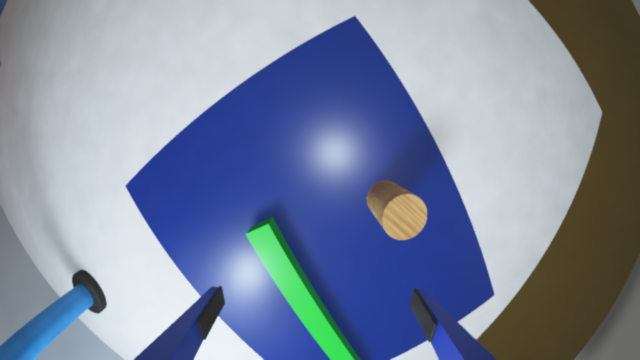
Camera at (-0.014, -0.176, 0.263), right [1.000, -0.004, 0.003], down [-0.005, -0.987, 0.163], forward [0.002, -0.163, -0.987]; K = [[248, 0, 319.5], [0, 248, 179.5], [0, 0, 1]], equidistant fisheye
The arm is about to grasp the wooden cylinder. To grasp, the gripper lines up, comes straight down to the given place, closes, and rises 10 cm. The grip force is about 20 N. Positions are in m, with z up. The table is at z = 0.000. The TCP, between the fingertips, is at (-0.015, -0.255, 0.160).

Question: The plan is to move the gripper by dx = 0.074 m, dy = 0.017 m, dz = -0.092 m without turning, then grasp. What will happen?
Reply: It's held firmly, and lifts cleanly.

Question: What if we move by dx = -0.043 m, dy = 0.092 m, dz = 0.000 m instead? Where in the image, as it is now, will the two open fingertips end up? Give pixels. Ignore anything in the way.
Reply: (134, 120) and (331, 109)

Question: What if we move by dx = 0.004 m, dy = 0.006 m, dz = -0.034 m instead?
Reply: (245, 257) and (400, 259)
